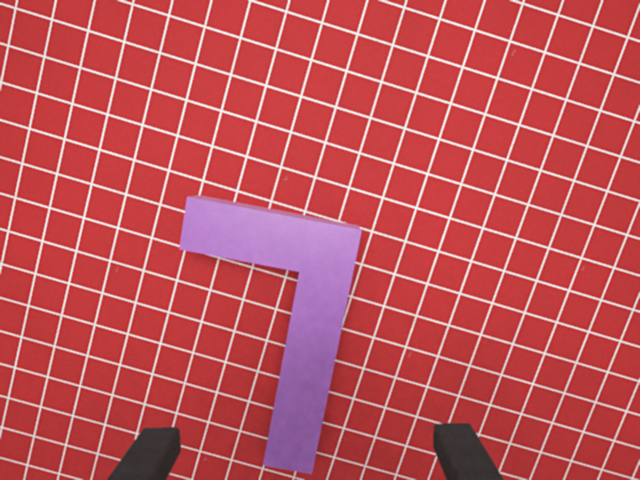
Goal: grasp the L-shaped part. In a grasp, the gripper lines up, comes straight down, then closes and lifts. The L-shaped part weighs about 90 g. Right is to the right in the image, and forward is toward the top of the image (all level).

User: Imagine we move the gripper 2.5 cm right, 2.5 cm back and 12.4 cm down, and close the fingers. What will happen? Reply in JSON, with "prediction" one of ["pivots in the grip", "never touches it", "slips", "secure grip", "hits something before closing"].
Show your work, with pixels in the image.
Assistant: Open fingertips: [302, 347] and [420, 345]
Their height above the table: 0.6 cm
Way in: a finger hits the L-shaped part at [284, 353].
Answer: {"prediction": "hits something before closing"}

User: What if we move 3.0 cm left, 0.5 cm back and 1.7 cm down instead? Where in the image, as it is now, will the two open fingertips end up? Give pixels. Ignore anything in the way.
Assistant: [96, 421] and [312, 418]

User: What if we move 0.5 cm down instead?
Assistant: [187, 427] and [427, 424]

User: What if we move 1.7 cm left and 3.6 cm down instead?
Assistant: [163, 375] and [354, 373]

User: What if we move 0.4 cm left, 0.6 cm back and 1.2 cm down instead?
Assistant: [181, 433] and [406, 430]

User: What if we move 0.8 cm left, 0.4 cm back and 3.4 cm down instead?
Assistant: [188, 391] and [380, 388]
